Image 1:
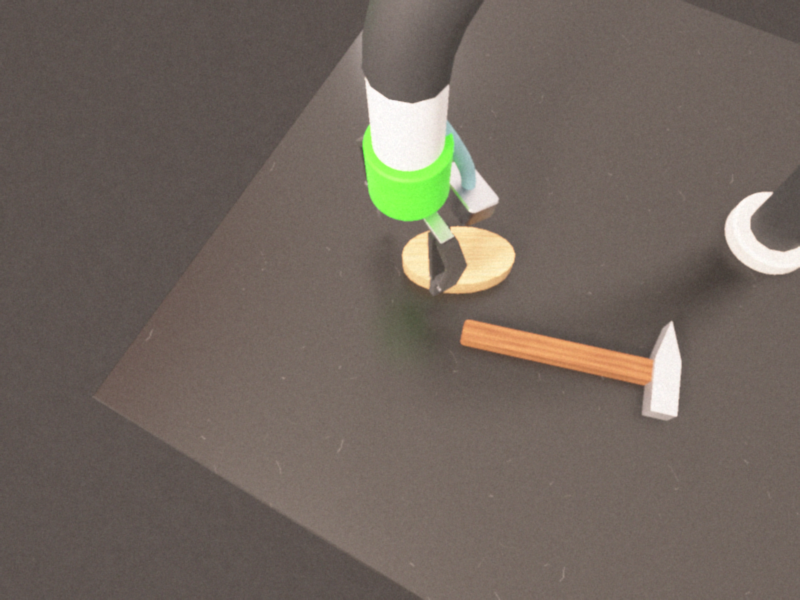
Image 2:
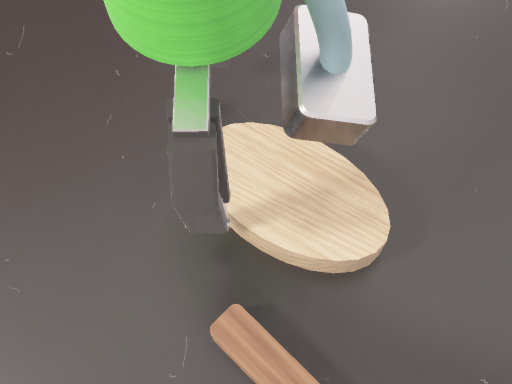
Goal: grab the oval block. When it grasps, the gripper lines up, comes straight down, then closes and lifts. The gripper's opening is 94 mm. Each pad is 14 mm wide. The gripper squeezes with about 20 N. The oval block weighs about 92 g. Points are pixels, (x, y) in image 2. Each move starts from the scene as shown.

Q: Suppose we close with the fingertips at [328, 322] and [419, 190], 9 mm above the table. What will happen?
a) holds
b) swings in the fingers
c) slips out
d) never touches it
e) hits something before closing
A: c

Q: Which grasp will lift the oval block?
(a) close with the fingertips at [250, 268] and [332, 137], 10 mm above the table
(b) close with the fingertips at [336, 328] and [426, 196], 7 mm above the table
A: (a)

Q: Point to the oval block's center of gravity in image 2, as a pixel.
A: [291, 197]

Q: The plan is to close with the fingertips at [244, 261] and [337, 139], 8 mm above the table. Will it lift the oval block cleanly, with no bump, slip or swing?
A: Yes.

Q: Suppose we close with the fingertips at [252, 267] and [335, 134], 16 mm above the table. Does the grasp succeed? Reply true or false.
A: true

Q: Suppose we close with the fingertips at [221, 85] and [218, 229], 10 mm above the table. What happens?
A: It slips out as the fingers close.

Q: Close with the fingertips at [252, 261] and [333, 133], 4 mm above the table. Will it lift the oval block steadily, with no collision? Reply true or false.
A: true

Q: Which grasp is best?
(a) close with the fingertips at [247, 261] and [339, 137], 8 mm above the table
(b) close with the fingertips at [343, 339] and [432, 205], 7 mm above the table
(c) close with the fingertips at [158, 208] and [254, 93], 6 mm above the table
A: (a)

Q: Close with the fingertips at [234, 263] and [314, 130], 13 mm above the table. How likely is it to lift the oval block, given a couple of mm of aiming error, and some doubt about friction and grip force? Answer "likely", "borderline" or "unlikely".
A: likely
